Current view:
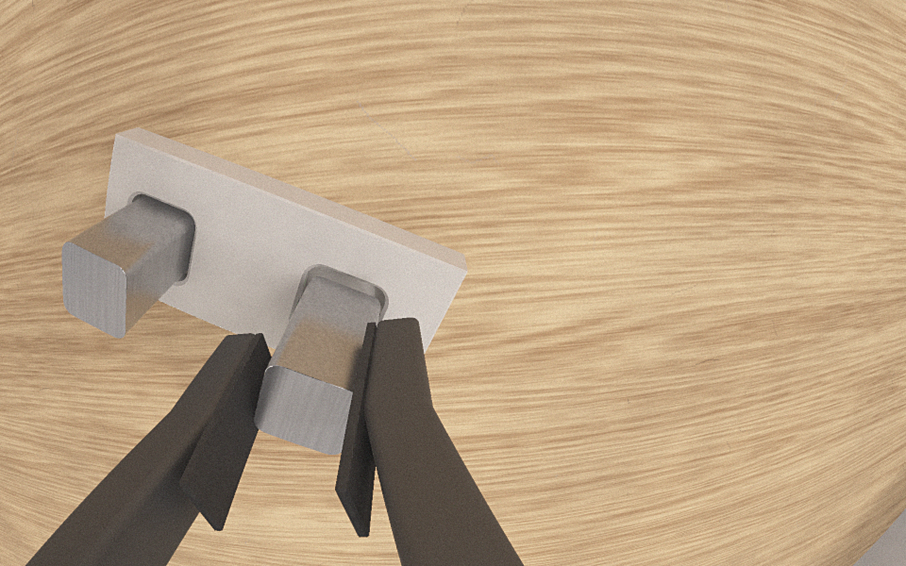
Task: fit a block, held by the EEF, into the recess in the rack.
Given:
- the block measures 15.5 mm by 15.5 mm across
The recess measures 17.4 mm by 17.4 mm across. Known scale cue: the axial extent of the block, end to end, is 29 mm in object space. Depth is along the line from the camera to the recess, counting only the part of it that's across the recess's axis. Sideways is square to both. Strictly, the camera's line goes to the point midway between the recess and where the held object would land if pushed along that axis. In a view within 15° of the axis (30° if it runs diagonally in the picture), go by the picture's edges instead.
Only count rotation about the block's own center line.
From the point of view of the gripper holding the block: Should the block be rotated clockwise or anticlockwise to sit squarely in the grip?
anticlockwise

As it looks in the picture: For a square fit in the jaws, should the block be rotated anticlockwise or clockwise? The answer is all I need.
anticlockwise

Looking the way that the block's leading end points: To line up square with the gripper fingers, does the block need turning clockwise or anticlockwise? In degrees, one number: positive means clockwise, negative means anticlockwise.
-31
